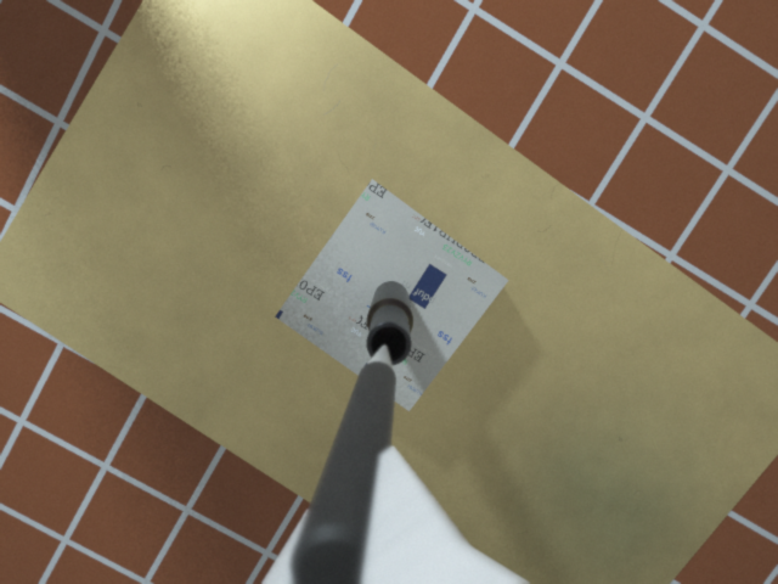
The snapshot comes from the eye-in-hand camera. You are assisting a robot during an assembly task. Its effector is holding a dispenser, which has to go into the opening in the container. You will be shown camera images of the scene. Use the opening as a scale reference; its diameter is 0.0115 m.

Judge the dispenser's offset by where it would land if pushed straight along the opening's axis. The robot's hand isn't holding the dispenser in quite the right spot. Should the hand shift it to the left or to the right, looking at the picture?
It should shift it to the right.
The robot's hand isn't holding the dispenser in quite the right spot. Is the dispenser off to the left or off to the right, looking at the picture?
It's off to the left.
